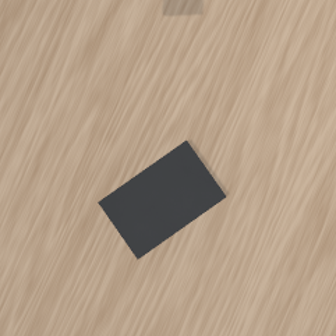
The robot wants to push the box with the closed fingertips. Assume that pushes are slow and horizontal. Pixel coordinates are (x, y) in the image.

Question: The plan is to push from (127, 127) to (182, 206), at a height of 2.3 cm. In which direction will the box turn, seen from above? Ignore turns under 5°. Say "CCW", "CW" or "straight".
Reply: CW
